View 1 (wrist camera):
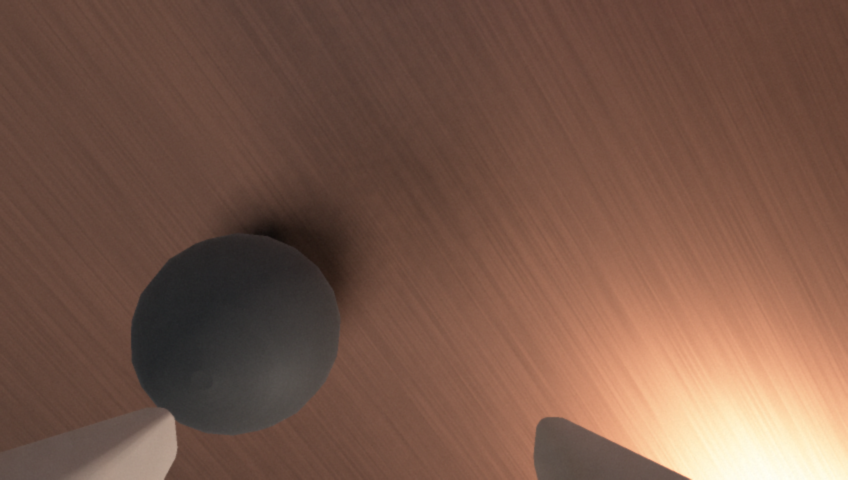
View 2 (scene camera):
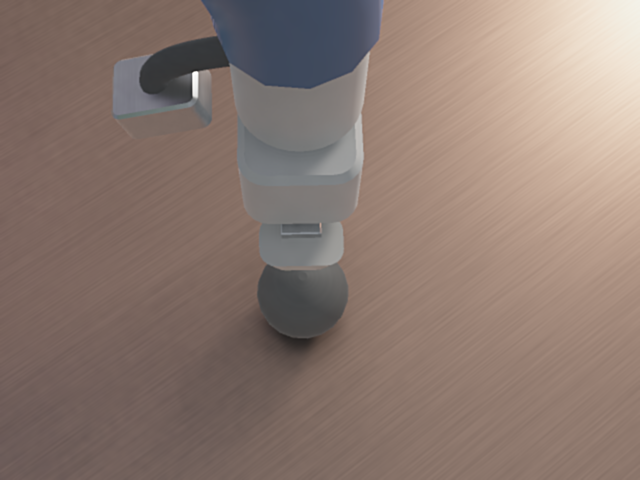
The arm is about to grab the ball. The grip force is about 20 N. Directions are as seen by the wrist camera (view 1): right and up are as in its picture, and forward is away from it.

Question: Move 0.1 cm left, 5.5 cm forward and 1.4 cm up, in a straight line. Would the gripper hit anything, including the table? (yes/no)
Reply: yes

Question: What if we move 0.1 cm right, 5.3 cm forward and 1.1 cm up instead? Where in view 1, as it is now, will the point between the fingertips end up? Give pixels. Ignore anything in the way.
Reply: (381, 329)
